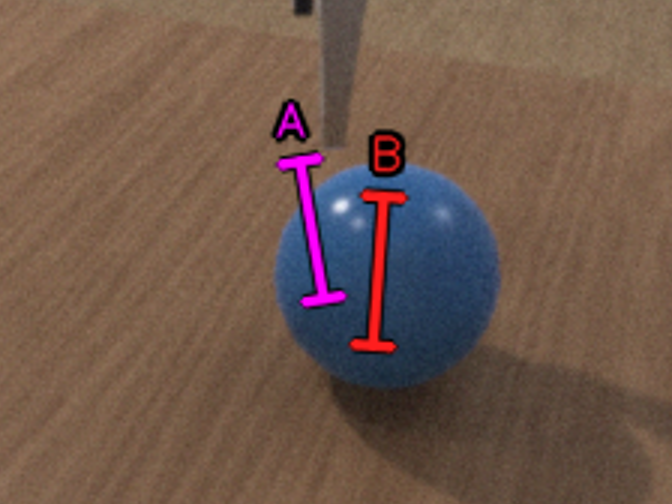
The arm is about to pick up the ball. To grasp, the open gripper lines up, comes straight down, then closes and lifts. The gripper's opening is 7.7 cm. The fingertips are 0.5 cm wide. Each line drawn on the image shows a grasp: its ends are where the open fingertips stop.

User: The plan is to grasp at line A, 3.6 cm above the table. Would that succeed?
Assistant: No.
